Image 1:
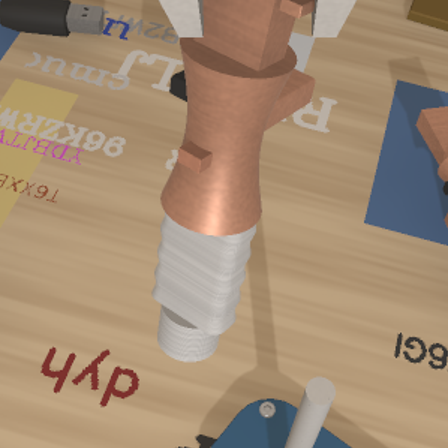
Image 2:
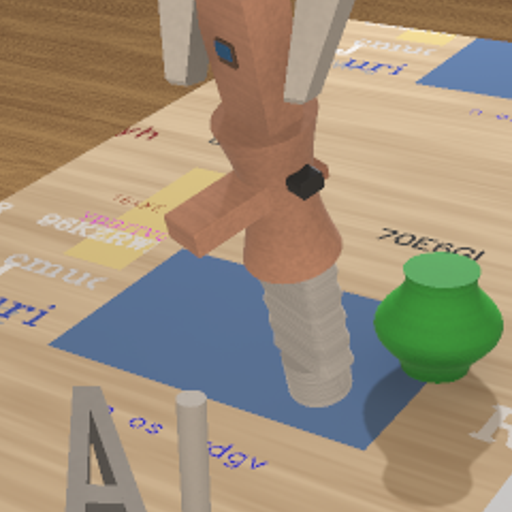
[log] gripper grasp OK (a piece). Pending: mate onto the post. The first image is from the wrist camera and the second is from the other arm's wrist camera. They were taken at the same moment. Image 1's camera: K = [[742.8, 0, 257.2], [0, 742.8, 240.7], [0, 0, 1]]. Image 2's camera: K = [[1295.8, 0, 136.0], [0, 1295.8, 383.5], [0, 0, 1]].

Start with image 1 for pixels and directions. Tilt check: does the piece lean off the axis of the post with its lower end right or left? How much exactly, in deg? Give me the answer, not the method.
2° left
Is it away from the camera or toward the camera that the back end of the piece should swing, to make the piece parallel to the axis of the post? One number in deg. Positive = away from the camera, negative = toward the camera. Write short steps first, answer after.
Lower end at [187, 339]
50 mm back along its center line: [234, 76]
If it were straight, that would be at [192, 141]
The difference has a component of 83.7 px away from the camera
At about 5.98 px/mm, that's 83.7 / 5.98 = 14.0 mm
Its back end leans asin(14.0 / 50) = 16° that way, so its lower end points toward the camera
=> -16
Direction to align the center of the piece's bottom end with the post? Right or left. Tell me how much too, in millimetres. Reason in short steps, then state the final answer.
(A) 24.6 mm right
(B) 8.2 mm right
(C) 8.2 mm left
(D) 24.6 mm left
Lower end at [187, 339], post at [320, 390]
Gap along the axis ≈ 9.6 mm
Pushed straight on, it lands at [186, 363]
Its miss has a component of 136.5 px left
Scale that way ≈ 5.54 px/mm
Offset = 136.5 / 5.54 = 24.6 mm
=> A
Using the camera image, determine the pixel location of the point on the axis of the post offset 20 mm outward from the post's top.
[340, 340]
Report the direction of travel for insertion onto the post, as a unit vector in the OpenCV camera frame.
[-0.09, 0.57, 0.82]
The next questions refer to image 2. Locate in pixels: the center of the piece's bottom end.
[320, 384]
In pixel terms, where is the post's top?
[191, 398]
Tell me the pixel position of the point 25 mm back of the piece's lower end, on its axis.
[296, 272]
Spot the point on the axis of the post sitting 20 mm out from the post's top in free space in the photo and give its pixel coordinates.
[186, 299]
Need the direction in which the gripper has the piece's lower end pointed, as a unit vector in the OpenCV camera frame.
[0.24, 0.68, 0.69]
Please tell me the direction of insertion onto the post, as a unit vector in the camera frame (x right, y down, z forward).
[0.06, 0.84, 0.54]
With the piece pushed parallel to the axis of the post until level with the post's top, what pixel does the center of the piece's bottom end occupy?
[319, 433]
